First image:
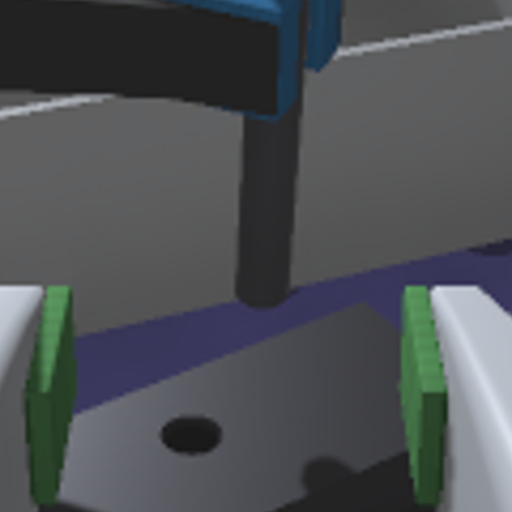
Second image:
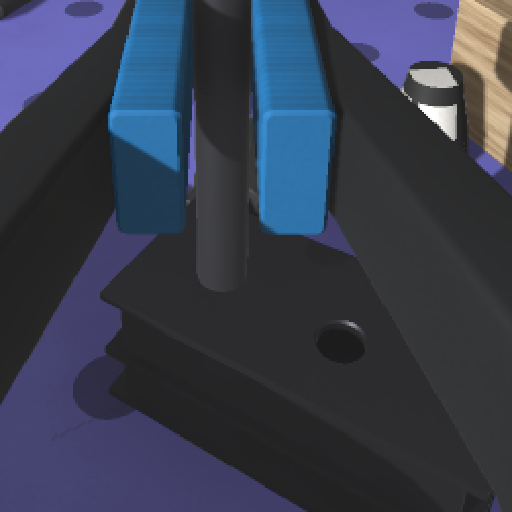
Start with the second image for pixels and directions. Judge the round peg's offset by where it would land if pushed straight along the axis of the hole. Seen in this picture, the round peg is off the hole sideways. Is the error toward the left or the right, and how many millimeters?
Toward the left, 22.5 mm

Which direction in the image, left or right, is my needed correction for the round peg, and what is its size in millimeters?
Right, 22.5 mm

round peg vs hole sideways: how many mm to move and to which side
22.5 mm, right
